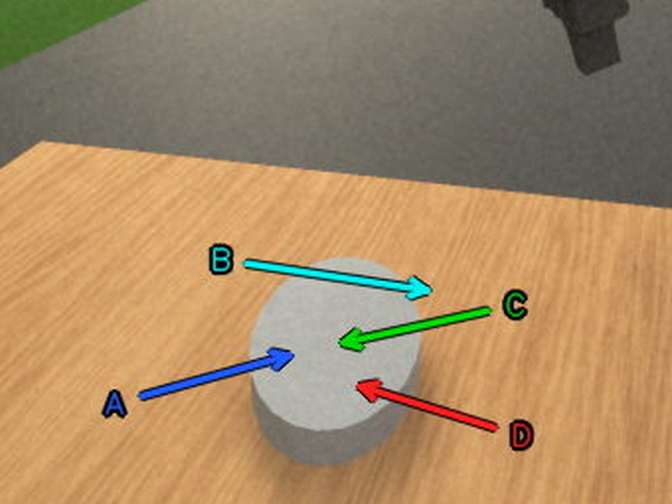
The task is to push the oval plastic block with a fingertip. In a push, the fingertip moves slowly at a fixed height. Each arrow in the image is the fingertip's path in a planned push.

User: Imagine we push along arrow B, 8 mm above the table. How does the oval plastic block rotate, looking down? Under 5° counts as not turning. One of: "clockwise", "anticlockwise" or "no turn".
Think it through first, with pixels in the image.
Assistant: The push goes from (247, 263) to (426, 290).
In the image, it goes mostly right.
The center of mass is at (336, 348).
The push's line passes above the center of mass.
Pushing right, above the center of mass, turns it clockwise.
Answer: clockwise
